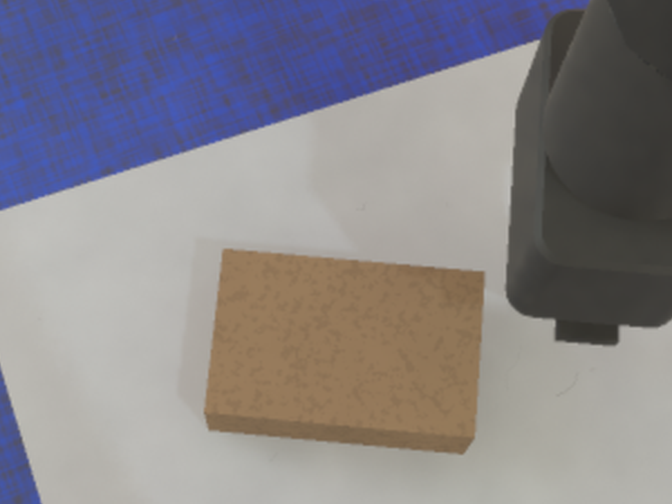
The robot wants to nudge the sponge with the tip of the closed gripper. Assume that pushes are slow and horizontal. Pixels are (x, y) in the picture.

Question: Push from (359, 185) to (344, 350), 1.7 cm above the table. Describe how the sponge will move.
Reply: It slides along with almost no turn.

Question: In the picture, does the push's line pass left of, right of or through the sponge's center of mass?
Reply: Through it

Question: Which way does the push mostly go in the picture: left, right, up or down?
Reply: down
